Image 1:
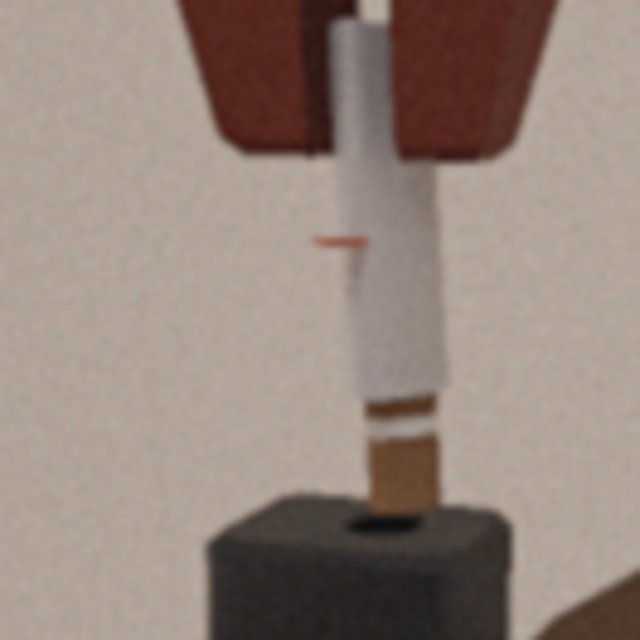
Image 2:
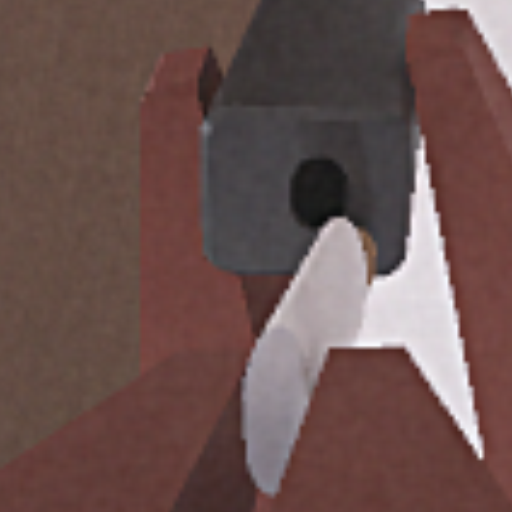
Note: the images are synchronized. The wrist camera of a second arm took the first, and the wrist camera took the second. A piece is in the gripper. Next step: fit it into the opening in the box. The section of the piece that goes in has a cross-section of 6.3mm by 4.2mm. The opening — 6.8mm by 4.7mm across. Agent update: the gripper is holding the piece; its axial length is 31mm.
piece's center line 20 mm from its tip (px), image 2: [308, 348]
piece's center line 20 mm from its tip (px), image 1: [390, 206]
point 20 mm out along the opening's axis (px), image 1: [389, 238]
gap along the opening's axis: 2.6 mm
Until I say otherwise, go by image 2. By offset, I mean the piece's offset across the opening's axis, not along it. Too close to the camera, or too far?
Too far.
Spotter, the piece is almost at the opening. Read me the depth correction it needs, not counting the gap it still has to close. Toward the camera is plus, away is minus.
+4.4 mm
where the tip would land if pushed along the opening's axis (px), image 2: [354, 247]
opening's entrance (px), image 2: [319, 195]
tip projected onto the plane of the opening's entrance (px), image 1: [406, 544]
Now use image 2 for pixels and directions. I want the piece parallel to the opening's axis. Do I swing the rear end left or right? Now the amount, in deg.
right, 6°
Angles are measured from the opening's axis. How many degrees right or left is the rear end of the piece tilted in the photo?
6° left.
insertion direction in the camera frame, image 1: [-0.03, 0.99, 0.15]
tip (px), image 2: [352, 259]
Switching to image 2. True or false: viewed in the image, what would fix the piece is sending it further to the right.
False
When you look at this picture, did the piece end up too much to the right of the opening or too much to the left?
right
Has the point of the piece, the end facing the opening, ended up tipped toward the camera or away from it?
Away from it
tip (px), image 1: [406, 506]
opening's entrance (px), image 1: [384, 522]
